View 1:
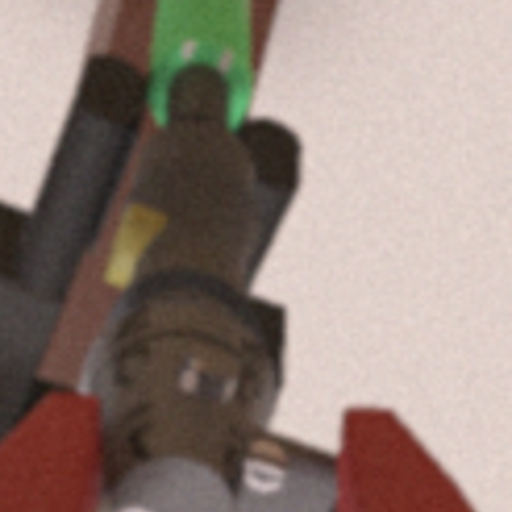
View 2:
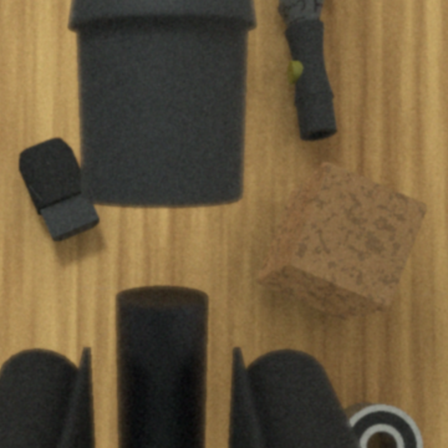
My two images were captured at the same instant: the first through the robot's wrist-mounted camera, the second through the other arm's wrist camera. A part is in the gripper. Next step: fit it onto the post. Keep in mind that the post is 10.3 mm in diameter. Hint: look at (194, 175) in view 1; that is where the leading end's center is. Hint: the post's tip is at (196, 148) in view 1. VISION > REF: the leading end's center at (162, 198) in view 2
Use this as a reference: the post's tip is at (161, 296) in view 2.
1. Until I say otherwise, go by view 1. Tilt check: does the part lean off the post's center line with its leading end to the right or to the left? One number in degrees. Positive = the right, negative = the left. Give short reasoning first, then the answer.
Leading end at (194, 175)
50 mm back along its center line: (184, 335)
If it were straight, that would be at (185, 335)
The difference has a component of 1.1 px to the left
At about 8.45 px/mm, that's 1.1 / 8.45 = 0.1 mm
Its rear end leans asin(0.1 / 50) = 0° that way
Answer: 0

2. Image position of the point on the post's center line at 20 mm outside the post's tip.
(192, 201)

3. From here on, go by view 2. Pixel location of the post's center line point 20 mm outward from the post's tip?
(162, 106)

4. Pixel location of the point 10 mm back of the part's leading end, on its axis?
(162, 99)

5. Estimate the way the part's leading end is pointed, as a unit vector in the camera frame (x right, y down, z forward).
[0.01, 0.96, 0.28]

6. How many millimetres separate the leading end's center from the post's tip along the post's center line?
10.6 mm

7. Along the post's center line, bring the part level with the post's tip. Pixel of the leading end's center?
(162, 296)

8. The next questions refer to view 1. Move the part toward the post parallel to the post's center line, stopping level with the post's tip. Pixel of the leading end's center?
(196, 148)
